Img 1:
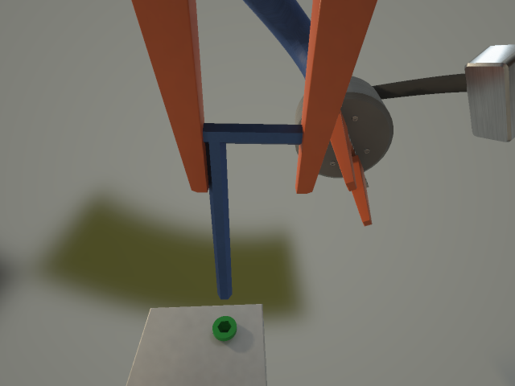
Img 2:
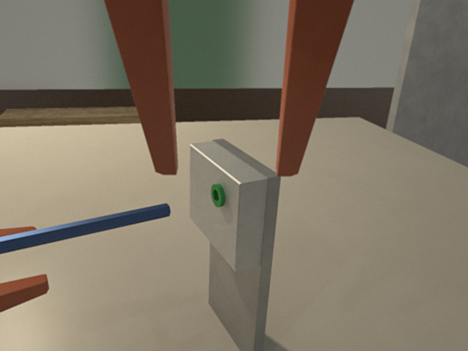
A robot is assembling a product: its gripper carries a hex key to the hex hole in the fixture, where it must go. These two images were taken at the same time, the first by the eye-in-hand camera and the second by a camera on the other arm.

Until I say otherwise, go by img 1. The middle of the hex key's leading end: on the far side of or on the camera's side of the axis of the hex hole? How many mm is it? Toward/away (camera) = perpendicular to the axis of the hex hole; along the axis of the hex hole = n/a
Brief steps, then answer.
Img 1: leading end at [224, 294], hex hole at [224, 326]
Img 2: leading end at [168, 209], hex hole at [215, 195]
Let g be the gap along the axis, d the offset away from img 1's camera, and s the offset to the right in img 1
s ≈ 2.3 mm
In img 1 it looks 14.4 mm out along the axis: 0.55 g + 0.84 d - 0.01 s = 14.4
In img 2 it looks 26.1 mm out along the axis: 0.92 g - 0.13 d - 0.38 s = 26.1
Solving: g = 29.1 mm, d = -1.9 mm
Answer: Camera's side, 1.9 mm
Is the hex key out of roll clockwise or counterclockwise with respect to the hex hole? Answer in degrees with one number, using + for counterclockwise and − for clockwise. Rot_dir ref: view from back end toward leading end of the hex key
-1
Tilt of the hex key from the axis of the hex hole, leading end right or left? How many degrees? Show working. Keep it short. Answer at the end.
Leading end at [224, 294]
50 mm back along its center line: [220, 214]
If it were straight, that would be at [215, 214]
The difference has a component of 4.5 px right
At about 2.47 px/mm, that's 4.5 / 2.47 = 1.8 mm
Its back end leans asin(1.8 / 50) = 2° that way, so its leading end points left
Answer: Left, 2 degrees
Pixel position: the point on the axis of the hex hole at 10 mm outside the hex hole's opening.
[223, 315]
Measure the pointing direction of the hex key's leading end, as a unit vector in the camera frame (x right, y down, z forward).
[-0.02, 0.84, 0.54]
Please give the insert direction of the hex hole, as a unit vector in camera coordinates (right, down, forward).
[0.02, 0.84, 0.54]
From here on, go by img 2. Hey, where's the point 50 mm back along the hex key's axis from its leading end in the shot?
[68, 230]
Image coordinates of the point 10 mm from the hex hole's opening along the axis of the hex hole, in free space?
[199, 198]
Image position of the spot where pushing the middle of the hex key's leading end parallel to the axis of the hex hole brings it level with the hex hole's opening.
[217, 199]
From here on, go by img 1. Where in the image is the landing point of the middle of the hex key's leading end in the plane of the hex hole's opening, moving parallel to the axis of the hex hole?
[228, 328]
